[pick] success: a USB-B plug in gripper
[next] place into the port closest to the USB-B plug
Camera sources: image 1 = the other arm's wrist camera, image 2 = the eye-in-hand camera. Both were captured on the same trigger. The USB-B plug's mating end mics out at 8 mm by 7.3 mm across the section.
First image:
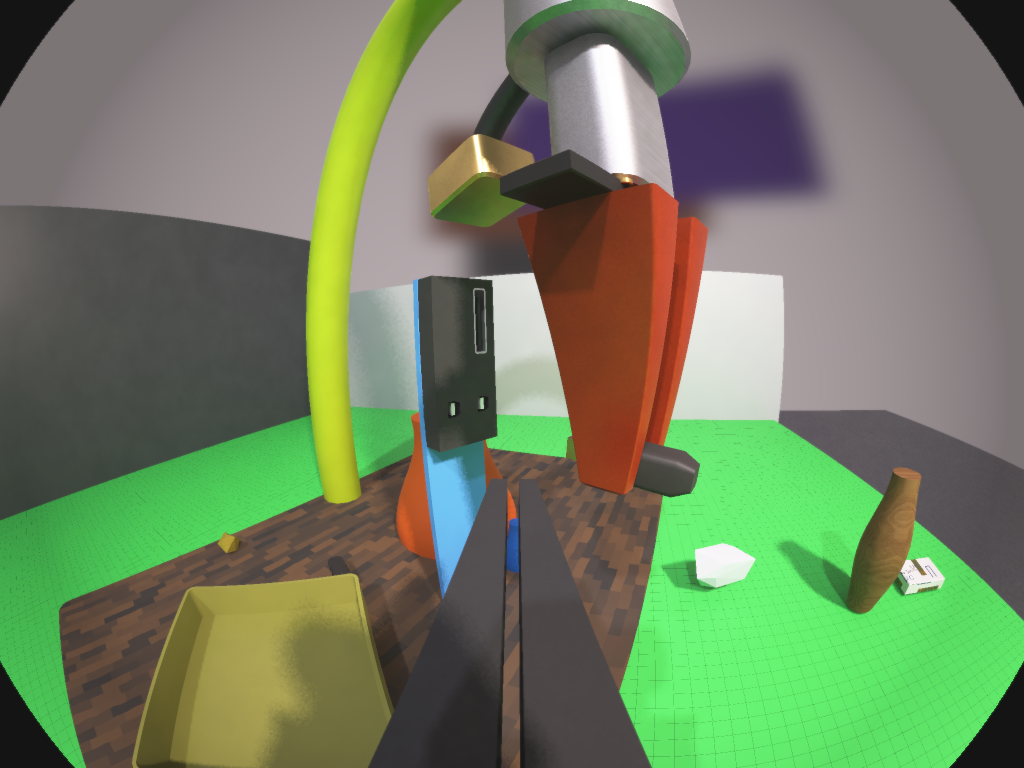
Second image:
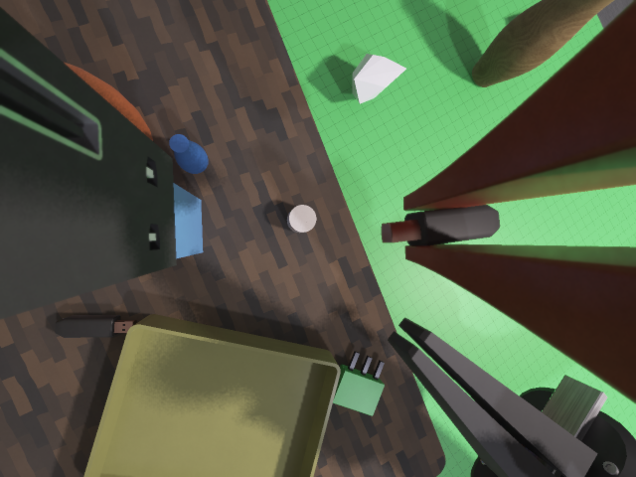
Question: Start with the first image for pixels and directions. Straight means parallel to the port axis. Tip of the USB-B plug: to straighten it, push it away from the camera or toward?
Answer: Away
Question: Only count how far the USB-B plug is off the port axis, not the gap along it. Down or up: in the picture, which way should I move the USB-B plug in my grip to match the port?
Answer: up
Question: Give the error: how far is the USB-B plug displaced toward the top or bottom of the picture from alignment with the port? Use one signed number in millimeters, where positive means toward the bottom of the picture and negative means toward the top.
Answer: +3 mm
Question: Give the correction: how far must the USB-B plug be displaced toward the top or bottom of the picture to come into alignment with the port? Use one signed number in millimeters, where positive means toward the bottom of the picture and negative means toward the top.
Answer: -3 mm
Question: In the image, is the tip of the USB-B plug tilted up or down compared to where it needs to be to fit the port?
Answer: up
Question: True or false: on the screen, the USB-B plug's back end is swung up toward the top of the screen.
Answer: False
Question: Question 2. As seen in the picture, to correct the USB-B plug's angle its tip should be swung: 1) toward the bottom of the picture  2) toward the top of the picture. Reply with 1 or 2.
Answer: 1
